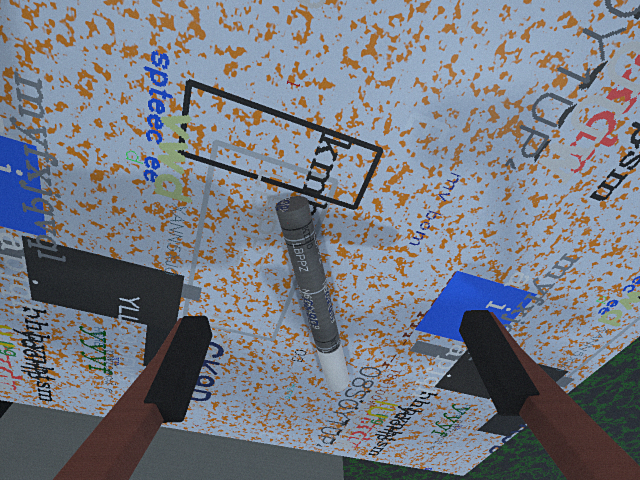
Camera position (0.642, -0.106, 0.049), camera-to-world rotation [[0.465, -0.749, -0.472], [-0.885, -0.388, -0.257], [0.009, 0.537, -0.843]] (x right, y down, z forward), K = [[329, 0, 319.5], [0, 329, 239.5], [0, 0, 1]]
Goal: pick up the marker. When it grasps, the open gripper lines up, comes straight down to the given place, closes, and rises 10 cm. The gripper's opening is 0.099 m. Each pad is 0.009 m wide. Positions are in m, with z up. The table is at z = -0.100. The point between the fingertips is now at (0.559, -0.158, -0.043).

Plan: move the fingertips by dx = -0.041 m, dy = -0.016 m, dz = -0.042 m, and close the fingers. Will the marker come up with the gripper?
No.

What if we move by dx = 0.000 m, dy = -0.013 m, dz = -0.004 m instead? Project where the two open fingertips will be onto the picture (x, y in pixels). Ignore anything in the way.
(242, 328) and (480, 323)

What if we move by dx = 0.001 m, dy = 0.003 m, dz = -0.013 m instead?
(213, 298) and (446, 293)
